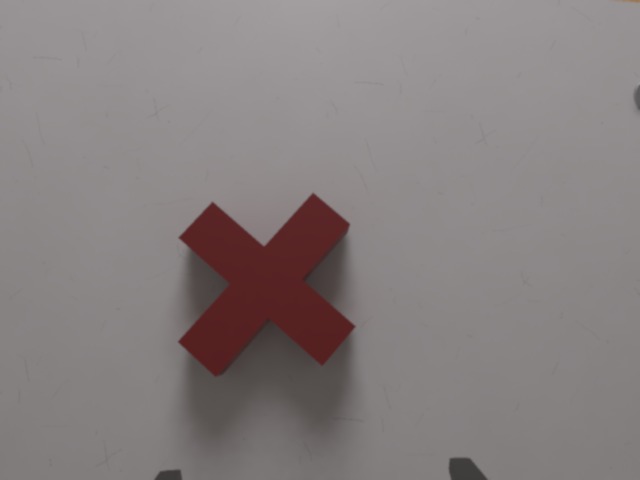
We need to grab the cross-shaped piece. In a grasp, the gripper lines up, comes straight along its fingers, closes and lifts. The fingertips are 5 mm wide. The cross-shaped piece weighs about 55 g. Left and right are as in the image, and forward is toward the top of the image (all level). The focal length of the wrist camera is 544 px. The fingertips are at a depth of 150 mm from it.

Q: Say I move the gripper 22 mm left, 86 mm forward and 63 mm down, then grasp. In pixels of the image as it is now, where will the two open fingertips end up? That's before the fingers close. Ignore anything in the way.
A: (174, 221) and (351, 215)

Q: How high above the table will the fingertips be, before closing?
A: 29 mm

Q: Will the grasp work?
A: No
